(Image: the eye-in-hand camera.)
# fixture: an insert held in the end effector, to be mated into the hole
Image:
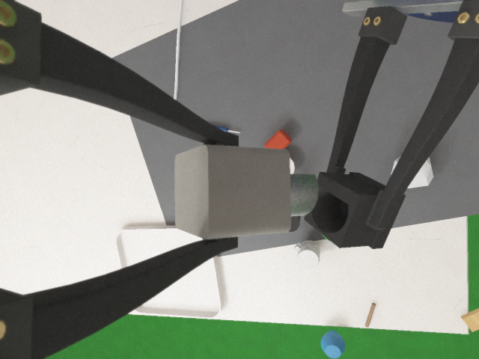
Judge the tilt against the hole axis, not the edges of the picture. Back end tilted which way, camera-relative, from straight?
Away from the camera.
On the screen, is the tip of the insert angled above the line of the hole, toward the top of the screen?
Yes
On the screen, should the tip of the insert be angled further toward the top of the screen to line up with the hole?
No
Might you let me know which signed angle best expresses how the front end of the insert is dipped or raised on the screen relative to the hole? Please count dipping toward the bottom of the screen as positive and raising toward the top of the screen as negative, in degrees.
-3°
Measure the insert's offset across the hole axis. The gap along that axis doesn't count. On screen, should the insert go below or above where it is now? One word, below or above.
below
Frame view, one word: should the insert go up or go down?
down
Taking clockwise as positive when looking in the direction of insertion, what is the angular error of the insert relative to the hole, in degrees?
-24°
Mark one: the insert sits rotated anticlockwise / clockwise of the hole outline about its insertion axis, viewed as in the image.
anticlockwise
